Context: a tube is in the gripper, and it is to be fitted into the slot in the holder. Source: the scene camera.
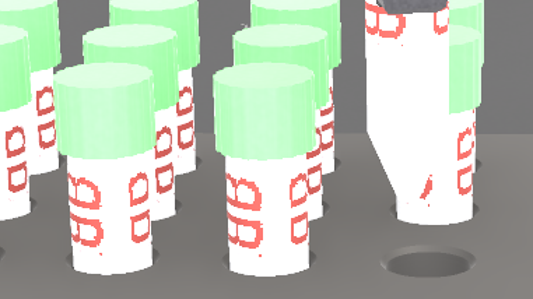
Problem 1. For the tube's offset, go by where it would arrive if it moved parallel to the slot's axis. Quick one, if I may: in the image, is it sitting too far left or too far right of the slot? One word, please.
left

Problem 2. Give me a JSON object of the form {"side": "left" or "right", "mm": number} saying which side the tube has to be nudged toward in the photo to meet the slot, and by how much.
{"side": "right", "mm": 2.0}
